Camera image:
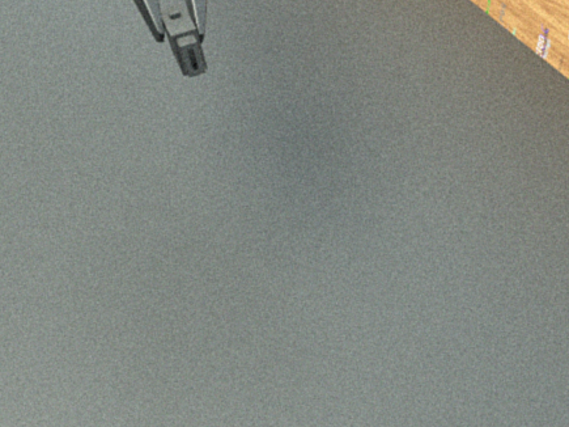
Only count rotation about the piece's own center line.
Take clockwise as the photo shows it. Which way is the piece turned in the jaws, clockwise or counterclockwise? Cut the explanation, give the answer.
counterclockwise
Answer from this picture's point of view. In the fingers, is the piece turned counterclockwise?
yes
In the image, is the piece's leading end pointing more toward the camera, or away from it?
toward
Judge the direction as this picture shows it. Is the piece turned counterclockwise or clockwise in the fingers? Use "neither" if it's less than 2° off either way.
counterclockwise
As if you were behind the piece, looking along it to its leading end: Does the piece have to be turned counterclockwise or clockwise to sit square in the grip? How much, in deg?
counterclockwise, 19.3°
